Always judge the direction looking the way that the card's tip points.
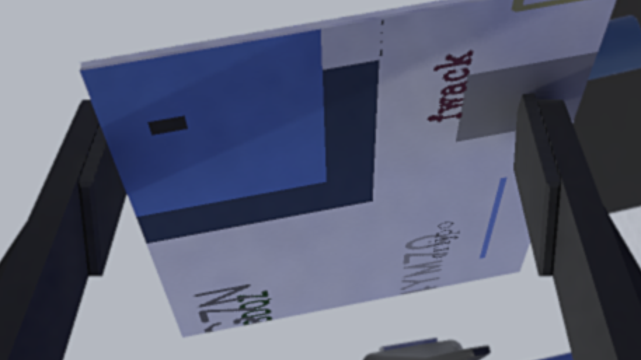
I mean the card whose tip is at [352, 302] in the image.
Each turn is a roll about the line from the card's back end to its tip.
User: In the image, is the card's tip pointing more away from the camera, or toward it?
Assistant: Away
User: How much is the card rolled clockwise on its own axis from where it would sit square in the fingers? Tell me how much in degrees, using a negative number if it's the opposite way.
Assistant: -11.4
